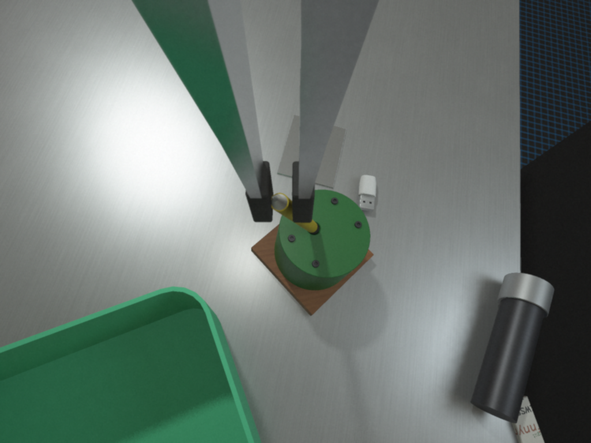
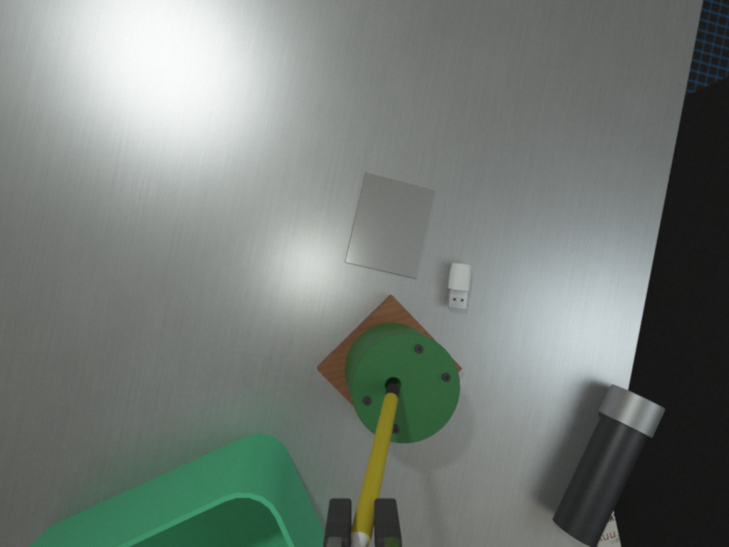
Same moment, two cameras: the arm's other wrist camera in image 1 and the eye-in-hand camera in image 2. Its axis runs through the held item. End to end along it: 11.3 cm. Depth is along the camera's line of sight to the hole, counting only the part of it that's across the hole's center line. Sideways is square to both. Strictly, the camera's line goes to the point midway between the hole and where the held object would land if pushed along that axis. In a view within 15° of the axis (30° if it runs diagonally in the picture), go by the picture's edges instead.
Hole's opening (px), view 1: [313, 228]
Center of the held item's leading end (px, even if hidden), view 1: [313, 228]
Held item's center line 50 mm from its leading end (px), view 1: [301, 219]
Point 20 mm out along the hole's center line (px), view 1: [319, 217]
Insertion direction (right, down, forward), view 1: [-0.11, 0.33, 0.94]
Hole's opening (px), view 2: [393, 385]
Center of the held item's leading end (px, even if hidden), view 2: [393, 388]
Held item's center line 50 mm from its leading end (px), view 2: [381, 443]
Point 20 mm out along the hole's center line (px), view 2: [400, 395]
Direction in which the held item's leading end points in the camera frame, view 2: [0.16, -0.24, 0.96]
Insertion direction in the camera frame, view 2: [-0.12, -0.01, 0.99]
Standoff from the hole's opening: 3 mm
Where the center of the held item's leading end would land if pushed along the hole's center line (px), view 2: [392, 387]
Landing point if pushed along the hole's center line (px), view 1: [313, 229]
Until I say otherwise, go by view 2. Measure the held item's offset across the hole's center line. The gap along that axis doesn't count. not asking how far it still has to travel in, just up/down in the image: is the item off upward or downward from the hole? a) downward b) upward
a
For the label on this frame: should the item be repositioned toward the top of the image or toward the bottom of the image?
Top
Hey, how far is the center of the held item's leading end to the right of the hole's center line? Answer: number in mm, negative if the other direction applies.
0
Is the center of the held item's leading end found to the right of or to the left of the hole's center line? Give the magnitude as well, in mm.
0 mm
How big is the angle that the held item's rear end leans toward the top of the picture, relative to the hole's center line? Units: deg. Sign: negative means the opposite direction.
-13.0
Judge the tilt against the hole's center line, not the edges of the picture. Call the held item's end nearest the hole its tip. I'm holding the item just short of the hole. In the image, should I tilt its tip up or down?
Down
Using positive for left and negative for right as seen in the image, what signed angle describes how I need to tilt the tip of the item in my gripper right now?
16.1°
